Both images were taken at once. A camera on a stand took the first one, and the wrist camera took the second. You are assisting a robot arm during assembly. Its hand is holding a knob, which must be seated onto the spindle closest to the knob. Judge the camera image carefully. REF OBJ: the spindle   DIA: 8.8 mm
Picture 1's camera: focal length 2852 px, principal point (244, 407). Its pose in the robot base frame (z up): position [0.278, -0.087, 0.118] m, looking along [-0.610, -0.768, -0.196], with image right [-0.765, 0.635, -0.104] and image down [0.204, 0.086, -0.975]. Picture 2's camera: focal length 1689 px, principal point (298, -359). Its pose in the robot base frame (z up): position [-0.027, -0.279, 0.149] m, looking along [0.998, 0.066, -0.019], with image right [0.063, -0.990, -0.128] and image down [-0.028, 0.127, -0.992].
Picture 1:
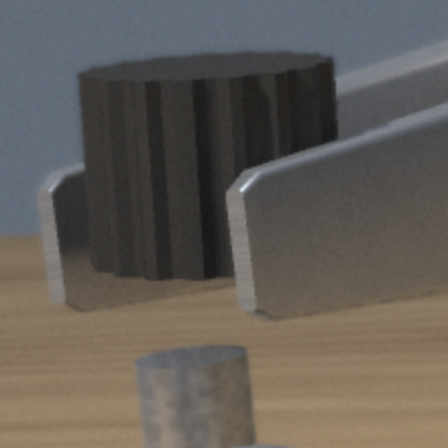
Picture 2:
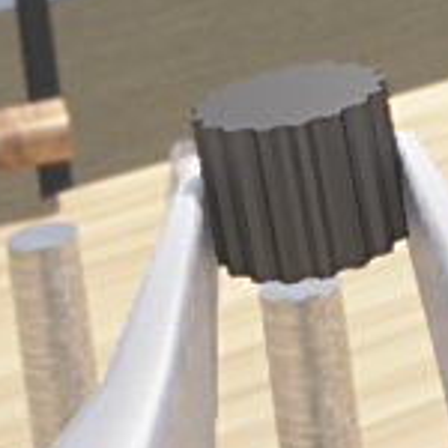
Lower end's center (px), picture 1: (218, 257)
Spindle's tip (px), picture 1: (190, 356)
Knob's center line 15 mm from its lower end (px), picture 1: (206, 66)
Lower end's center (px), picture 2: (314, 240)
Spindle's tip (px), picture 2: (299, 283)
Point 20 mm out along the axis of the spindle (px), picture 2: (274, 94)
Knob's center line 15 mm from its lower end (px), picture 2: (287, 95)
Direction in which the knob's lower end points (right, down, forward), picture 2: [0.18, 0.98, 0.04]
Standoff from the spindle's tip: 6.5 mm
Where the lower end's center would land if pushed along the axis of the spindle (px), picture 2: (322, 304)
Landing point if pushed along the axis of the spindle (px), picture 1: (226, 339)

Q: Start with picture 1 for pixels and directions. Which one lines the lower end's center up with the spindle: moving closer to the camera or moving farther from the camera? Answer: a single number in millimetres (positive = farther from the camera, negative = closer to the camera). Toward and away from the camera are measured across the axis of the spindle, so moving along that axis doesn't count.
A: -5.7

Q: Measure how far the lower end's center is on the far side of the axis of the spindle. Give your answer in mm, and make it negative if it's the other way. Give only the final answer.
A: 5.7

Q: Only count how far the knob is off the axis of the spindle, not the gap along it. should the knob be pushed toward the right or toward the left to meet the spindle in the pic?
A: toward the left

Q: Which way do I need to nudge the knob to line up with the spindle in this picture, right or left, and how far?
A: Left, 2.9 mm

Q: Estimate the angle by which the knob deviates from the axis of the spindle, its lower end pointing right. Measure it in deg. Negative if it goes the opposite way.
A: -3

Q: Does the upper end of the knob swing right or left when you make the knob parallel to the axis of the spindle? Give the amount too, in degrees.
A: Left, 3°
